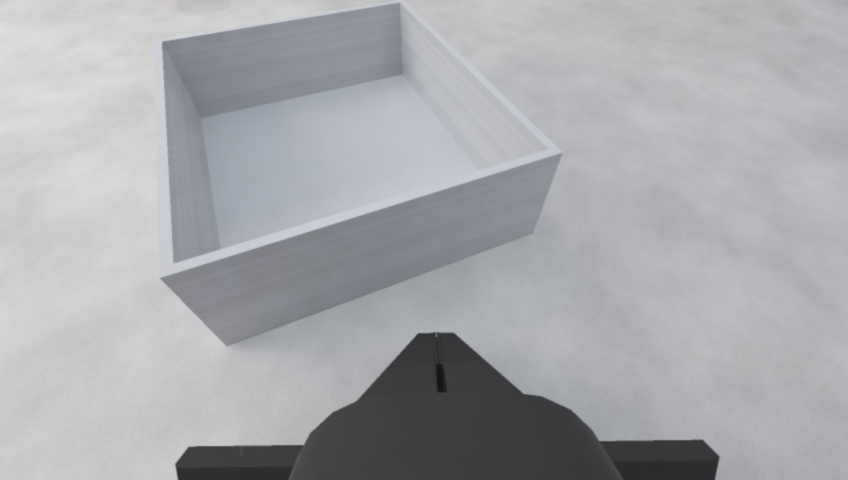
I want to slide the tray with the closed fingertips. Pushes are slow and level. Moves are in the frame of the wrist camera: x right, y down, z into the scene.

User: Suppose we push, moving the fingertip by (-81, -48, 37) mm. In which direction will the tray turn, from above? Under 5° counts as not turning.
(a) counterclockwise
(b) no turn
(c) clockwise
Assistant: c

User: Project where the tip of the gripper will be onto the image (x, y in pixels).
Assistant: (266, 230)
